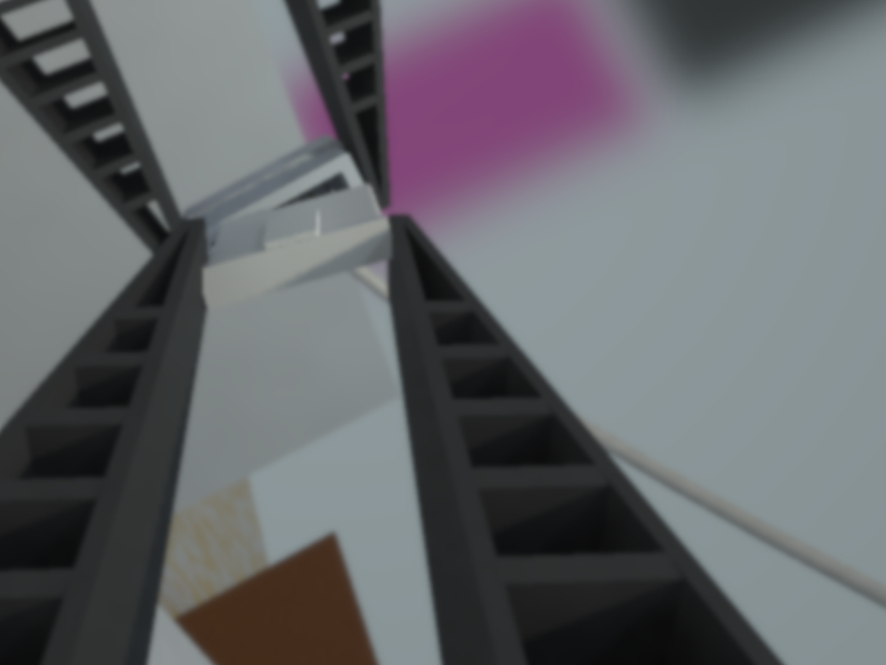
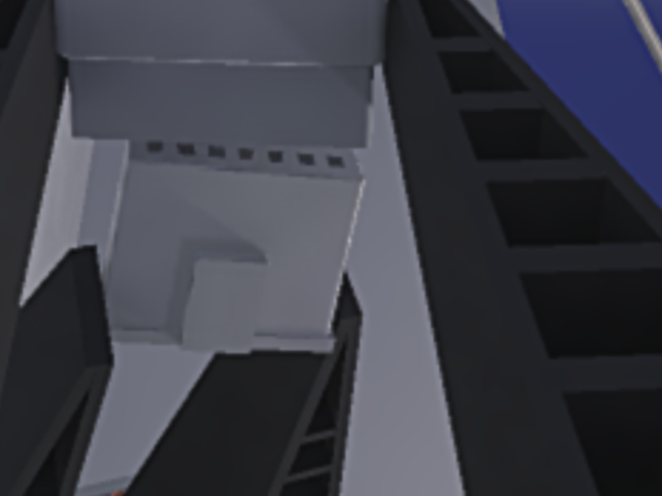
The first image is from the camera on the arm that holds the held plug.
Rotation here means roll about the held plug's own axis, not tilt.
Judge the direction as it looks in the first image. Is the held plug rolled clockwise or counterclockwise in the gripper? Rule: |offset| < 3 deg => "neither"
Counterclockwise
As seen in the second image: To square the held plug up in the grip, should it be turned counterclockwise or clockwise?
Counterclockwise
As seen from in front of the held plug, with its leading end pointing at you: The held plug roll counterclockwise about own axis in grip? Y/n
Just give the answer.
No
